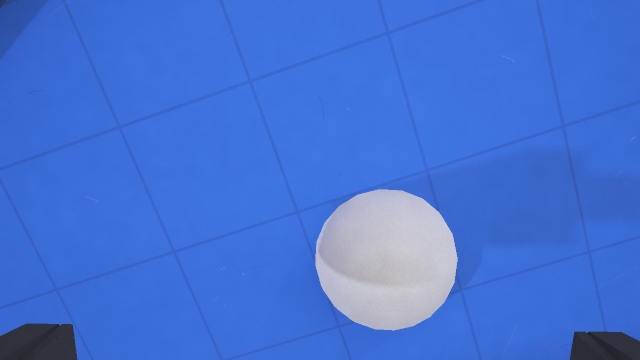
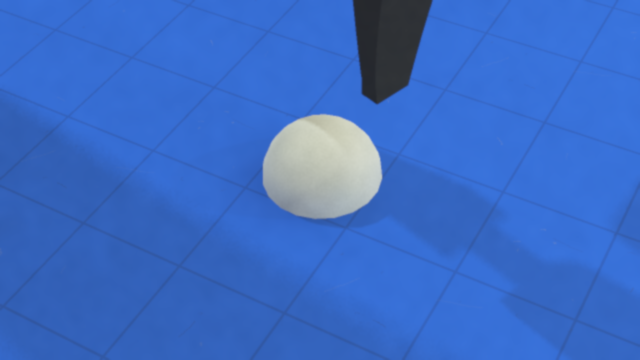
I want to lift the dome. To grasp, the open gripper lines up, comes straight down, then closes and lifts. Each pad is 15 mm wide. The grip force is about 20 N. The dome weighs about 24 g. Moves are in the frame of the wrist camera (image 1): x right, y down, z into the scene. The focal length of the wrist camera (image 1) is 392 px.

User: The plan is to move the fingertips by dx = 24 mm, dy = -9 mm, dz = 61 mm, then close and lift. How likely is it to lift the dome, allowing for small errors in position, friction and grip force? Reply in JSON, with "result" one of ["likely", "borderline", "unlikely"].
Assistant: {"result": "likely"}

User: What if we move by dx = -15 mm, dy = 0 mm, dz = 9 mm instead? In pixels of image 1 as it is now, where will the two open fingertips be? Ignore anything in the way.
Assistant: (39, 338) and (482, 345)

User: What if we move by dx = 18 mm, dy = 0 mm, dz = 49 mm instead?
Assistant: (218, 291) and (530, 295)

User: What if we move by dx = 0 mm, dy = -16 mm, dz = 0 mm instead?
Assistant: (78, 279) and (567, 286)

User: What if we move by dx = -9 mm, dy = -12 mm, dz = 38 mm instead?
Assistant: (124, 262) and (464, 267)
